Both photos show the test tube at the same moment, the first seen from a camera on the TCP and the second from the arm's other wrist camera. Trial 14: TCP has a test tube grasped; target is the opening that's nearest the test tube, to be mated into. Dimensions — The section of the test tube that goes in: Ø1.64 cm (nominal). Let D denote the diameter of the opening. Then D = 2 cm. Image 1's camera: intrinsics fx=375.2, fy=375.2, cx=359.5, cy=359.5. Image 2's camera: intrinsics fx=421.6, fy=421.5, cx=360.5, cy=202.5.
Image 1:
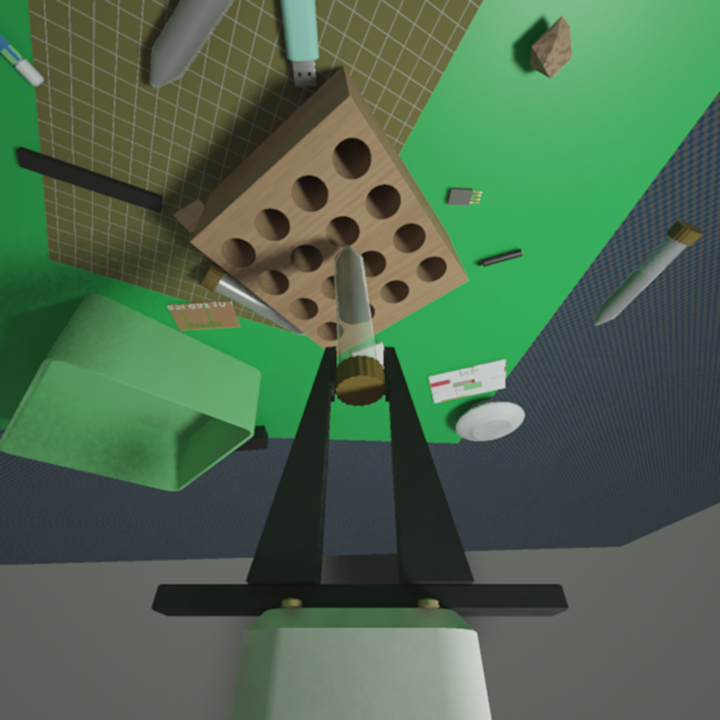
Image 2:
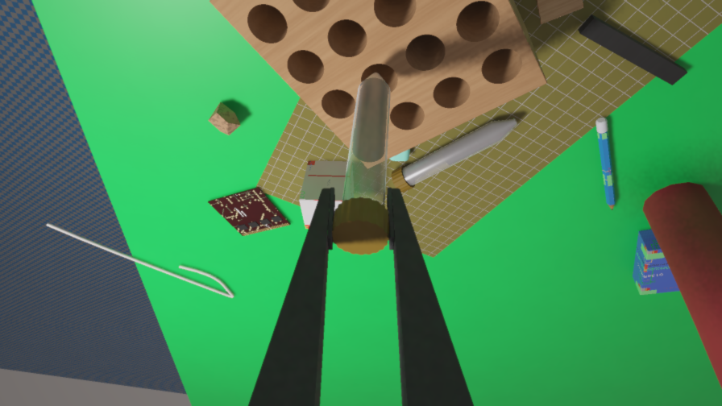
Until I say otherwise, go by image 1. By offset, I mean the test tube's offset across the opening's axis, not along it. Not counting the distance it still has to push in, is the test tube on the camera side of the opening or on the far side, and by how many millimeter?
On the far side, 6.7 mm.

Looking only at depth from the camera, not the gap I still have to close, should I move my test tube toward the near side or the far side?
Toward the near side.

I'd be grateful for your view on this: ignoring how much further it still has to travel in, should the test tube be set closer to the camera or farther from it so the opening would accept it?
closer

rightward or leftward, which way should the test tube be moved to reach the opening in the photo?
leftward

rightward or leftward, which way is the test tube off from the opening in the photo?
rightward

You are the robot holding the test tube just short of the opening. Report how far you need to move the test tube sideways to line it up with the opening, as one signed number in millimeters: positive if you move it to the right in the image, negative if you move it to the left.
-1.5 mm
